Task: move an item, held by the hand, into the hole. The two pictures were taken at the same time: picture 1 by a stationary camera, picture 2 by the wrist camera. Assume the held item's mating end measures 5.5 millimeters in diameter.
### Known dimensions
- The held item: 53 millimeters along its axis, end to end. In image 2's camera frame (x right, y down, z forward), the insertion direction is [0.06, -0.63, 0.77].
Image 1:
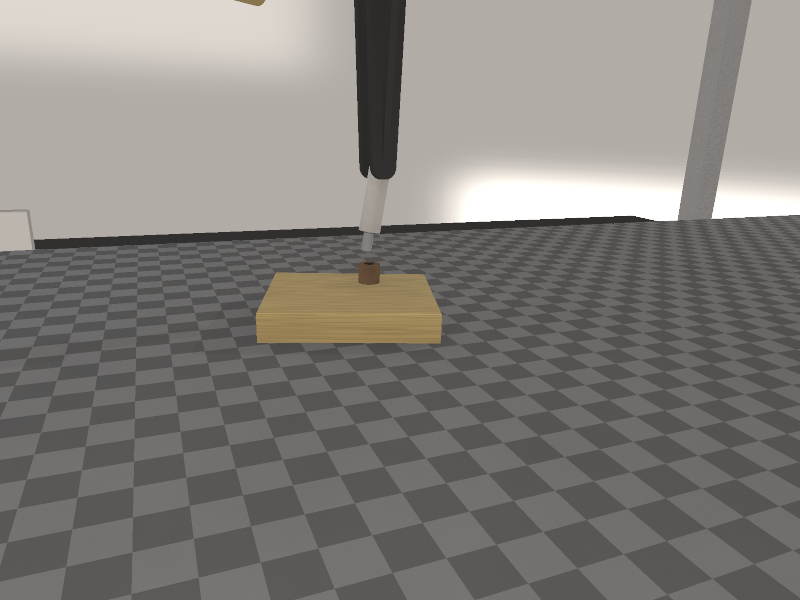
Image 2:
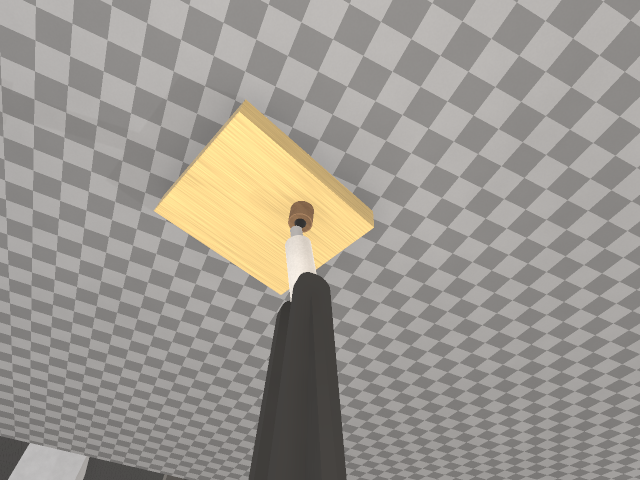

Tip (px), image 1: (365, 251)
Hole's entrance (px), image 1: (369, 263)
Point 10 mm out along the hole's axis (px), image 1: (369, 245)
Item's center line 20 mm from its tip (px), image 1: (372, 214)
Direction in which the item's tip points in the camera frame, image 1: [-0.18, 0.97, 0.17]
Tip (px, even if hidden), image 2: (295, 229)
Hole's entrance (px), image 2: (300, 223)
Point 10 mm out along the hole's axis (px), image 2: (298, 236)
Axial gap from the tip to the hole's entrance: 6.5 mm
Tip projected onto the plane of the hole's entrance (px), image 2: (297, 220)
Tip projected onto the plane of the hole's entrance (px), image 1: (365, 263)
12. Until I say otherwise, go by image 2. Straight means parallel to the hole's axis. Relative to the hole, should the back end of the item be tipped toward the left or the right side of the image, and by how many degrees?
Toward the left side, 11 degrees
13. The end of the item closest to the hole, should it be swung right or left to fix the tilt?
It should be swung right.
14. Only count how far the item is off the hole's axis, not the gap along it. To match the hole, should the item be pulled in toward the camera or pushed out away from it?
Pushed out
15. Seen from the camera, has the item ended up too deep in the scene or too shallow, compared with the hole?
Too shallow
